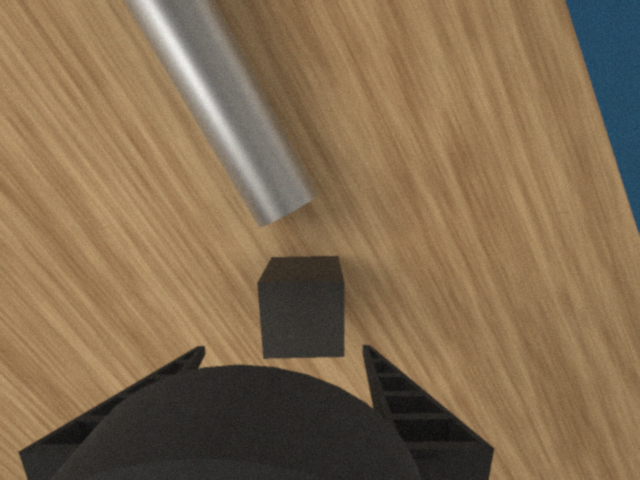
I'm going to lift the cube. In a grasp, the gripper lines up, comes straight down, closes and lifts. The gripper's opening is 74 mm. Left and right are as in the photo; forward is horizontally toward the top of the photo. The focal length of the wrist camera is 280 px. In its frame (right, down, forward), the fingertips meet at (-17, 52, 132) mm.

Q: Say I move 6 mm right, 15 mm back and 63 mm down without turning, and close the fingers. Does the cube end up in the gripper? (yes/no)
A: yes

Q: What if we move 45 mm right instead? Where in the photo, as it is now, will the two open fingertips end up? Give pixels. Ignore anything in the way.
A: (300, 349) and (457, 348)

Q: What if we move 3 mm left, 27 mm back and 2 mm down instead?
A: (206, 396) and (354, 395)

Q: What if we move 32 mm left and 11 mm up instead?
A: (121, 365) and (292, 364)

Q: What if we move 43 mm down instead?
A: (232, 306) and (351, 306)
